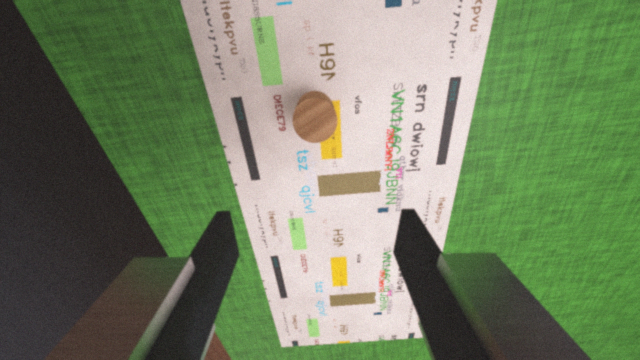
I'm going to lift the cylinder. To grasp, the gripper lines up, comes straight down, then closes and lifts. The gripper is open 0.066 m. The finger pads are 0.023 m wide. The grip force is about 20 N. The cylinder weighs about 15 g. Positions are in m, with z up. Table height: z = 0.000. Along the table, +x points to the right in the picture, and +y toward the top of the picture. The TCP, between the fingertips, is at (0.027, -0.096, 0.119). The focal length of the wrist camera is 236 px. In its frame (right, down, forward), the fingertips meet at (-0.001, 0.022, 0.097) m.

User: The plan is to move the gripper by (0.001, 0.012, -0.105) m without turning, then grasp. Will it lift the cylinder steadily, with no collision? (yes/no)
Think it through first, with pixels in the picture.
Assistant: Open fingertips: (274, 130) and (359, 130)
Their height above the table: 0.013 m
Way in: clear.
The fingers overlap it by 0.021 m from their tips.
Width at the pads: 0.030 m
Once gripped, the pads press on it head-on.
Weight: about 15 g
Center of mass: (314, 115), 0.009 m horizontally from the middle of where it's gripped
The pads can hold that.
Answer: yes

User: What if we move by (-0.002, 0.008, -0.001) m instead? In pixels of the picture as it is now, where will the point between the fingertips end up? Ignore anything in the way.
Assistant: (311, 215)

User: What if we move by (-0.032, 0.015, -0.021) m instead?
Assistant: (245, 177)

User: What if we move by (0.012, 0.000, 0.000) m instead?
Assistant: (345, 231)

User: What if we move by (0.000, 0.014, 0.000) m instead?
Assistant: (316, 204)
